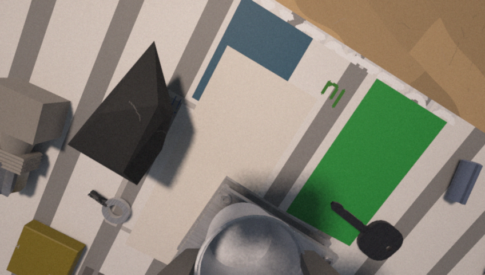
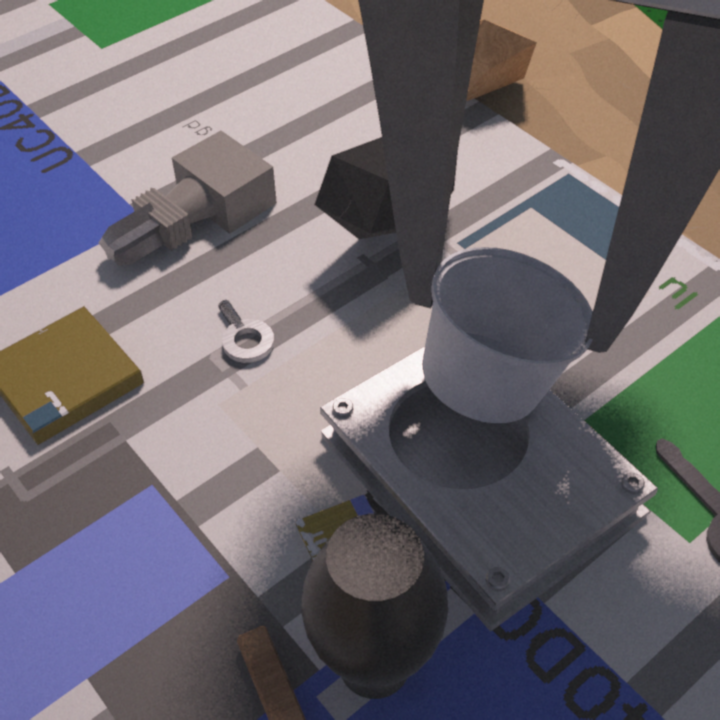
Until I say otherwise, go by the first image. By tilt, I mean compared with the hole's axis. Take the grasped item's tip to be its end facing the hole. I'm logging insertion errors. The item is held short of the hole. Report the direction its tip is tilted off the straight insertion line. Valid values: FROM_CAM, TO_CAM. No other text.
FROM_CAM
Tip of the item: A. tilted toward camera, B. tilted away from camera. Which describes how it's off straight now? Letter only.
B
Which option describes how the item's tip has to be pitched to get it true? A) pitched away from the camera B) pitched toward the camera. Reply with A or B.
B
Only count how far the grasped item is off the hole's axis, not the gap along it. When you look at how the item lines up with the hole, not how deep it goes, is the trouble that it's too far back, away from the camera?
No
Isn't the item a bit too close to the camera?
Yes
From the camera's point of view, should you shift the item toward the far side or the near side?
The far side
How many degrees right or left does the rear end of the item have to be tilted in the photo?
11° left.
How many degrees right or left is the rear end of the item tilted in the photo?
11° right.
